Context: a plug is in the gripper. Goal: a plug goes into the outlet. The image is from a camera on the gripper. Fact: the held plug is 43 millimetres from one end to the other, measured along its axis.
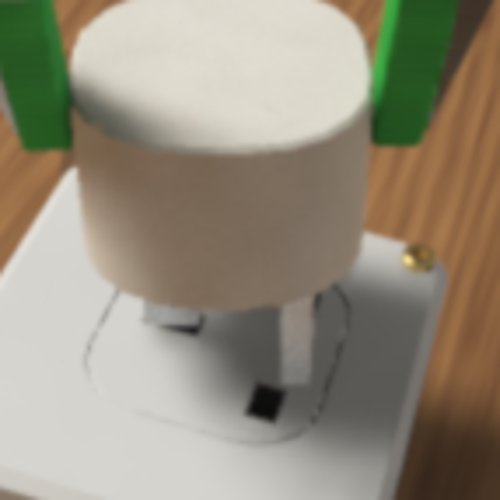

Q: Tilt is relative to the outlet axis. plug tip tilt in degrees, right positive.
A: 7.5
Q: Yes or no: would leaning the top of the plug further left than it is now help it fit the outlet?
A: no
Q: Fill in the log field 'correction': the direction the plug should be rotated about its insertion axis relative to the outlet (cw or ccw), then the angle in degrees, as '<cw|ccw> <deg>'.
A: cw 16.6
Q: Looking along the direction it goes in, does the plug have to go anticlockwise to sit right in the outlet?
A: No
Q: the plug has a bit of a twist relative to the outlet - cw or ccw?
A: ccw
